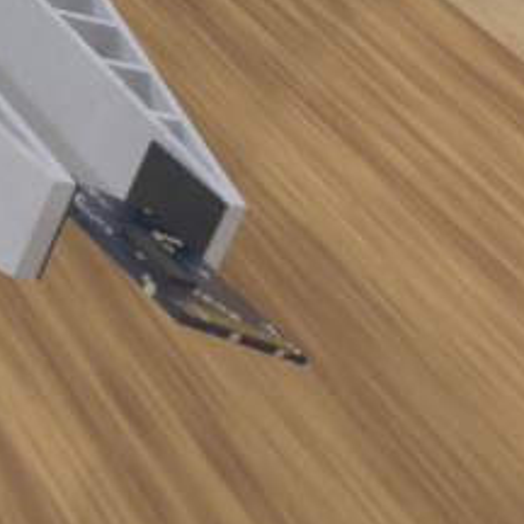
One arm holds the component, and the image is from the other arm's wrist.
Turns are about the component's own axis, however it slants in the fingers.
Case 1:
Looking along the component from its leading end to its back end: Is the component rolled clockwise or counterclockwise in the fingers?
Clockwise
